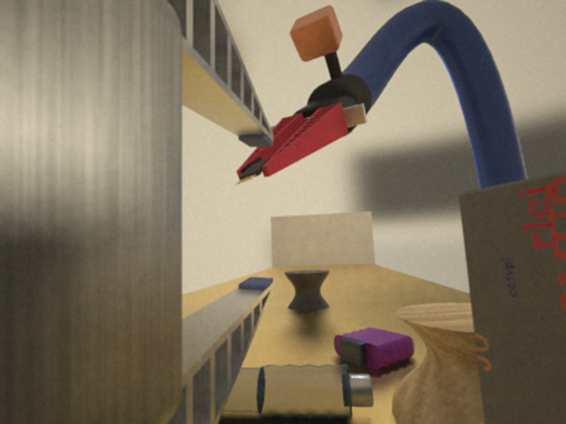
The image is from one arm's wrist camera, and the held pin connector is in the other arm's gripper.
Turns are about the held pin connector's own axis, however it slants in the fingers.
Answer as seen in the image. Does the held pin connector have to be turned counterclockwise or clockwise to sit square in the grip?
clockwise
